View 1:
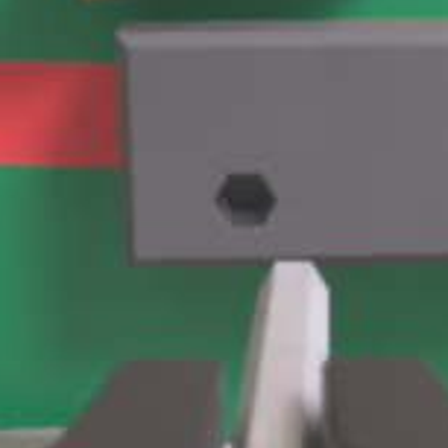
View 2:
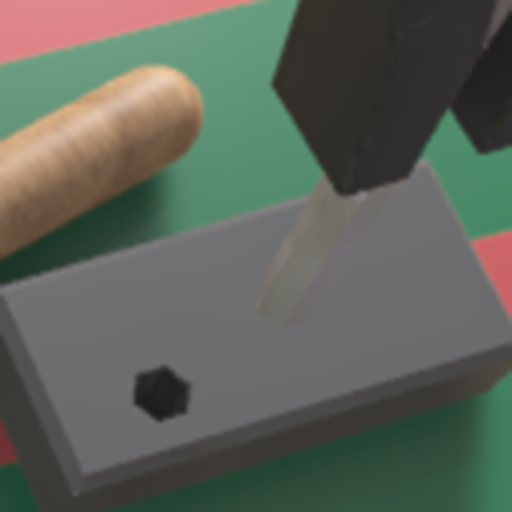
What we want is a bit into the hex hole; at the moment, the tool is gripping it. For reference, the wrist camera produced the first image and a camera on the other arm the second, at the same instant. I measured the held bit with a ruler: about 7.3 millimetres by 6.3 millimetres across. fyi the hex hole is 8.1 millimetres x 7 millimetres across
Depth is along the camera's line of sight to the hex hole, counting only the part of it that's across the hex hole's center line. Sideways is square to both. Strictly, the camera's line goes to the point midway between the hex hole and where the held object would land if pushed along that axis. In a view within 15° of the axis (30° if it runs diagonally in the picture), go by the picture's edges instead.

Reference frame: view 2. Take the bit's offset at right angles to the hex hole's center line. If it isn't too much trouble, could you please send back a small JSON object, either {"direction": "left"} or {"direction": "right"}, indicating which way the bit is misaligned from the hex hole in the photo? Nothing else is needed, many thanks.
{"direction": "right"}
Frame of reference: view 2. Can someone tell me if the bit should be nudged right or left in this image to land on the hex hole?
It should be nudged left.
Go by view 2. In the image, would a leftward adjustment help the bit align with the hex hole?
Yes
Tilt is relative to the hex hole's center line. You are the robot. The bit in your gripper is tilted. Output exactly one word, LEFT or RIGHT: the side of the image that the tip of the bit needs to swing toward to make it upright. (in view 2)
LEFT
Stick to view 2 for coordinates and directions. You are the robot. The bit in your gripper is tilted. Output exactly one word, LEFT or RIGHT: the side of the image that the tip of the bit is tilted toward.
RIGHT
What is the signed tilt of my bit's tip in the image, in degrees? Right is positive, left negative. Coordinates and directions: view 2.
4°
